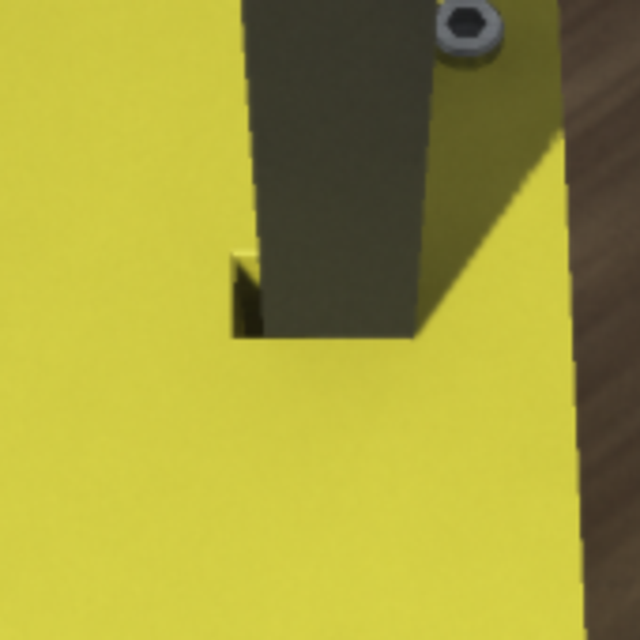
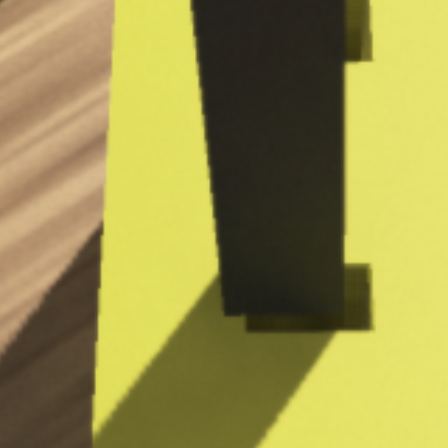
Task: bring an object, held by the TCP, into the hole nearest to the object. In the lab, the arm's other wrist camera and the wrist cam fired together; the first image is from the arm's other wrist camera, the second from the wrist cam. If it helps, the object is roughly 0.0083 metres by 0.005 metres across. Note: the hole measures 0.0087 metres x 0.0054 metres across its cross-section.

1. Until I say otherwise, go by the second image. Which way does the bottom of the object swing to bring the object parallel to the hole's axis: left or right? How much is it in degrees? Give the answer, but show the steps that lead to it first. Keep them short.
Bottom at [284, 286]
20 mm back along its center line: [272, 62]
If it were straight, that would be at [285, 82]
The difference has a component of 12.7 px left
At about 17.29 px/mm, that's 12.7 / 17.29 = 0.7 mm
Its rear end leans asin(0.7 / 20) = 2° that way, so its bottom points right
Answer: Left, 2 degrees
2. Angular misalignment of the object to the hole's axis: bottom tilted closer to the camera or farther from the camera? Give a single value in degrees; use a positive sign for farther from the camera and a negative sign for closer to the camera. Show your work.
If it were straight, the object would be seen about 35° from end-on
It's seen about 40° from end-on
Its rear end leans 40 - 35 = 5° farther from the camera, so its bottom points closer to the camera
Answer: -5
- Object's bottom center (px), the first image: [339, 297]
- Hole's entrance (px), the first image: [311, 294]
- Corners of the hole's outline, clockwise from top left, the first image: [234, 254], [388, 252], [389, 334], [232, 336]
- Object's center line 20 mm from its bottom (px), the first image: [339, 66]
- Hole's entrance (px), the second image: [307, 297]
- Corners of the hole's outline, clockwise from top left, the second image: [245, 266], [368, 265], [371, 329], [245, 330]
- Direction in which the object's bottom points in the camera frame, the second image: [0.04, 0.53, 0.85]
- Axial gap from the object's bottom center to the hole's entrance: 0.5 mm
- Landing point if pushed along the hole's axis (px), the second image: [284, 290]
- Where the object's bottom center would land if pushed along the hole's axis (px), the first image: [340, 303]
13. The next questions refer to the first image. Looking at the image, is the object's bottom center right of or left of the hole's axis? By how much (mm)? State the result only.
Right, 1.6 mm
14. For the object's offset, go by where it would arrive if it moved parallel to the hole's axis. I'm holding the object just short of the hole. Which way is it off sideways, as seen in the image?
Right.
